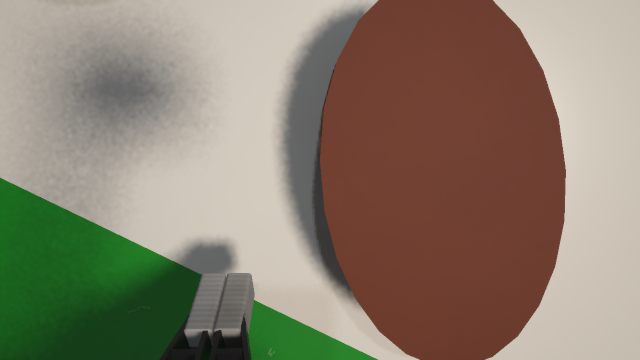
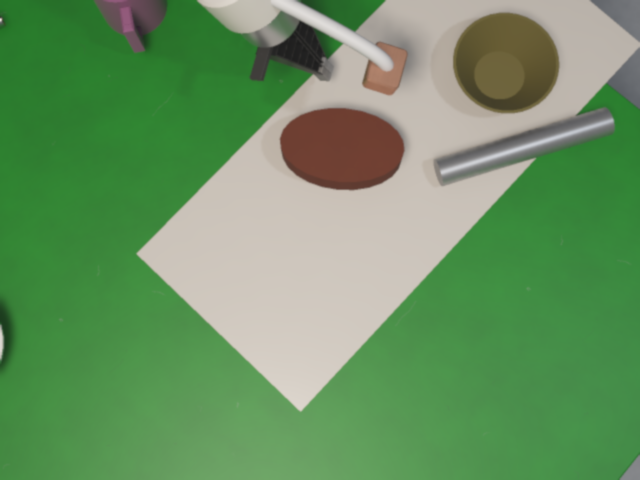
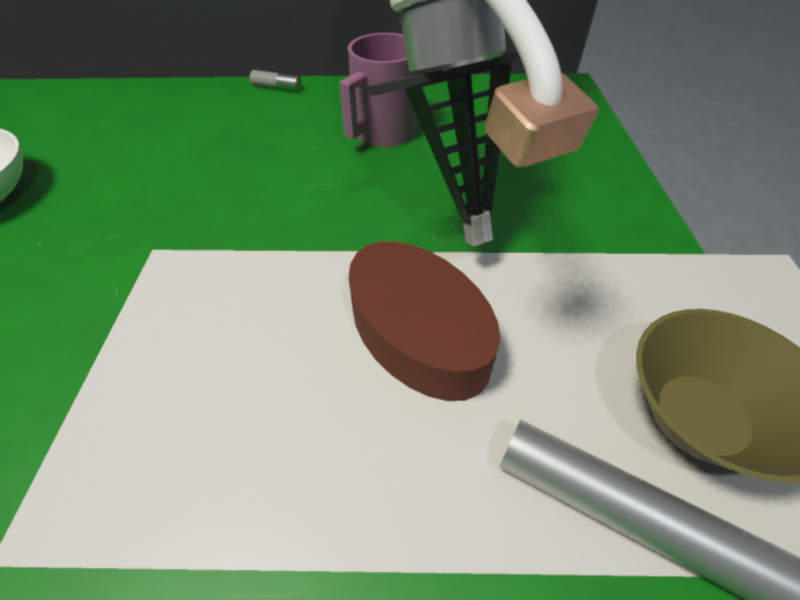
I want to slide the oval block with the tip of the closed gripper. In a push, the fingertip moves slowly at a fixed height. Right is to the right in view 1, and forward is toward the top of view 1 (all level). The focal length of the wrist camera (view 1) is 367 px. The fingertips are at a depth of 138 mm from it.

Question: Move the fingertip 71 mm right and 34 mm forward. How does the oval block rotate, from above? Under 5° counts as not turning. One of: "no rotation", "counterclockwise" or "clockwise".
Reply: no rotation
